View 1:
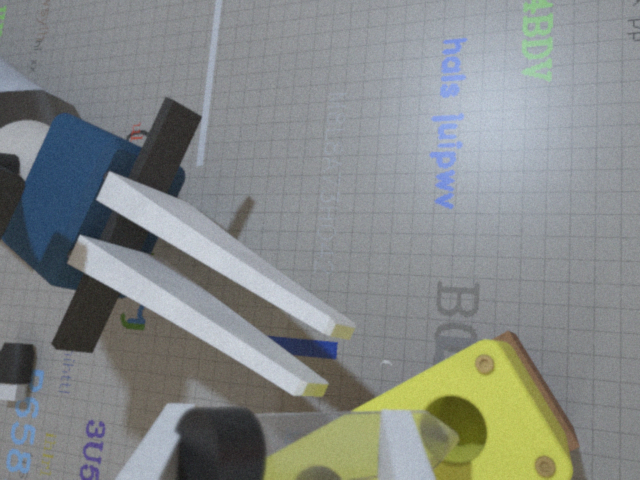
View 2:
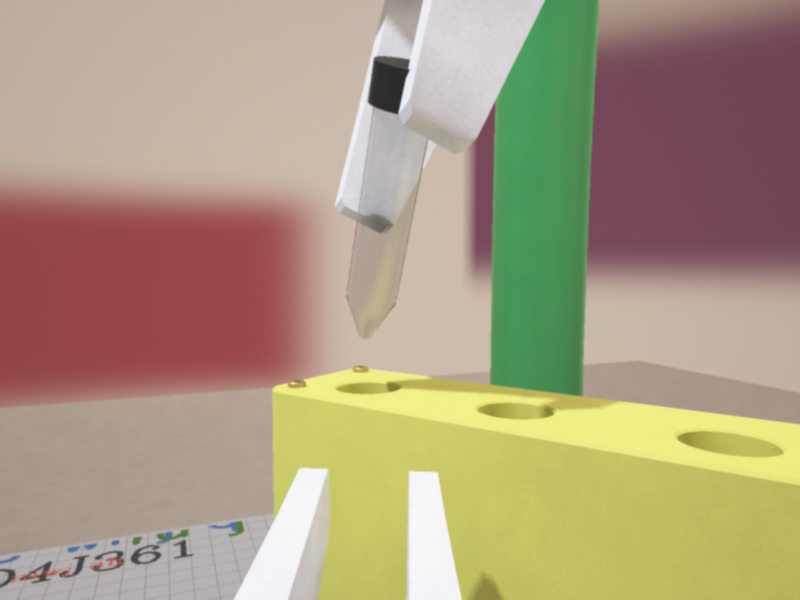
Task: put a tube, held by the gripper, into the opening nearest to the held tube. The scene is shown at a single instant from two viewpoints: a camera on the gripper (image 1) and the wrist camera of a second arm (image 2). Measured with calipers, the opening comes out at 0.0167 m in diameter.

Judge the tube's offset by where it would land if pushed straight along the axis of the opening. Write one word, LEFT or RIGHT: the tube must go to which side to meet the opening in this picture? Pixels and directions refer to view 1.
LEFT
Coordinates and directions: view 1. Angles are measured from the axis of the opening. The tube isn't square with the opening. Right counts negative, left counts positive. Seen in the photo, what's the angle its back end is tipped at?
28°
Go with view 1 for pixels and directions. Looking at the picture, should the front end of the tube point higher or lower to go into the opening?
higher
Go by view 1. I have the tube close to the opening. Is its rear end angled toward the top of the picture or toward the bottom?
Top
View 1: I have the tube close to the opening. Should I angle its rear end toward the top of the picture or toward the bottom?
Bottom
